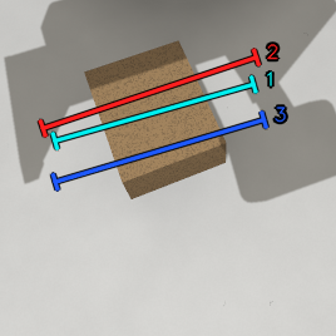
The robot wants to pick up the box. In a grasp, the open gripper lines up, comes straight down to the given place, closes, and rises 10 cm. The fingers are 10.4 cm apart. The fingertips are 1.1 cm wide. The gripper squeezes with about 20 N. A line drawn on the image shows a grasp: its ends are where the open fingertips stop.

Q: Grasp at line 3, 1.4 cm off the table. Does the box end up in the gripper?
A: Yes
